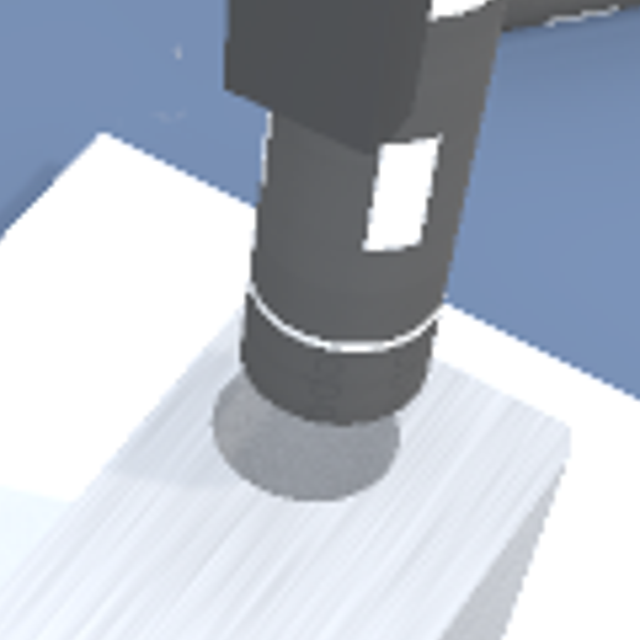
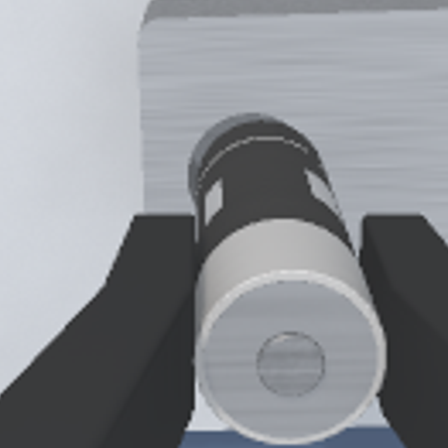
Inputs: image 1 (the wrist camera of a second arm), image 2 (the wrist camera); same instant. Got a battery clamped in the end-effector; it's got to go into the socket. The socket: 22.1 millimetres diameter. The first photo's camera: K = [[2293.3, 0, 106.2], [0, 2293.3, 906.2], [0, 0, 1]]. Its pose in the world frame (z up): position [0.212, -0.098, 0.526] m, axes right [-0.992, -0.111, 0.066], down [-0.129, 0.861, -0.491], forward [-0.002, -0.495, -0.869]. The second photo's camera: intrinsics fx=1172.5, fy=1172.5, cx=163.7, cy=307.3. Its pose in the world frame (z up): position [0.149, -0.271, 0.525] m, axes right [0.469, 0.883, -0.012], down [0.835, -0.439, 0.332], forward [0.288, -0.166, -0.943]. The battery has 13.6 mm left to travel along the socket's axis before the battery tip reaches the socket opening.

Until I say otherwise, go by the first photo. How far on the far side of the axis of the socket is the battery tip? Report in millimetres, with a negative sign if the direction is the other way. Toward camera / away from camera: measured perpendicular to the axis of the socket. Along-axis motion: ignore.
-1.5
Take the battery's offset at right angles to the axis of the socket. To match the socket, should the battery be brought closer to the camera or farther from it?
Farther
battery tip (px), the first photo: (334, 358)
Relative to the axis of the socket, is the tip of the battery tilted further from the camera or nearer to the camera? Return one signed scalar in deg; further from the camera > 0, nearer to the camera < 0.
-2
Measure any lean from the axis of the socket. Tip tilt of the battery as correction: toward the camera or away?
As correction, the tip should be tilted 2° away from the camera.
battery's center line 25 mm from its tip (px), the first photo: (363, 179)
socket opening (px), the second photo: (250, 175)
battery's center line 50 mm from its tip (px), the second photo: (279, 294)
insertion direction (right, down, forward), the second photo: [0.01, -0.33, 0.94]
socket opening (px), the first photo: (305, 427)
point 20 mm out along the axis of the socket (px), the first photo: (331, 304)
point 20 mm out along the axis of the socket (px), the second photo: (257, 204)
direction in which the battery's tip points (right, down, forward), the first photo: [-0.04, 0.53, 0.85]
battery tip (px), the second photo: (260, 182)
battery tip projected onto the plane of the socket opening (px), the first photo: (316, 440)
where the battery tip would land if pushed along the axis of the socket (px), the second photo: (255, 164)
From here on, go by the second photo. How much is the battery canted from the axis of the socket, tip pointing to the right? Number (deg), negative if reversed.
1
